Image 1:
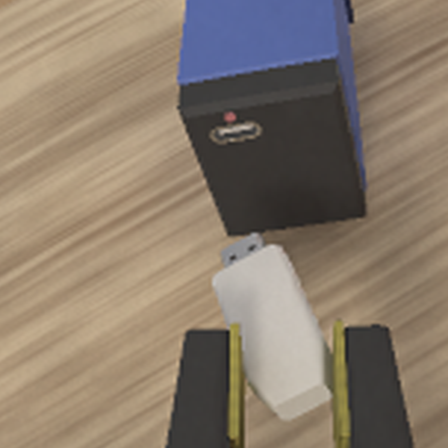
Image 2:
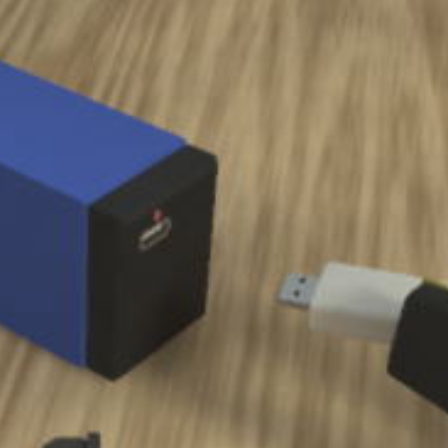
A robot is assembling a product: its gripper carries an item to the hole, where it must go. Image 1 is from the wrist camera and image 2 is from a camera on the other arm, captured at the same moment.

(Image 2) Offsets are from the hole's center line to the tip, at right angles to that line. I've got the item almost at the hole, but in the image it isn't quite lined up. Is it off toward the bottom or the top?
top
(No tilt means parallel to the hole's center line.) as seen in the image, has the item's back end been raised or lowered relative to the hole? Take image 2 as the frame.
it's been raised.
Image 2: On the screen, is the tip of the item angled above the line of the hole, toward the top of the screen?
No
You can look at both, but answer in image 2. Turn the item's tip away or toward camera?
away
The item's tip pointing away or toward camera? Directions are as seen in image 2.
toward
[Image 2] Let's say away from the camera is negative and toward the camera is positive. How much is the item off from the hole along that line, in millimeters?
-1.2 mm
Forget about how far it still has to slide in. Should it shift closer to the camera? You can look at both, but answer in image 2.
Yes
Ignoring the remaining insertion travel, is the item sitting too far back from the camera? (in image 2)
Yes.
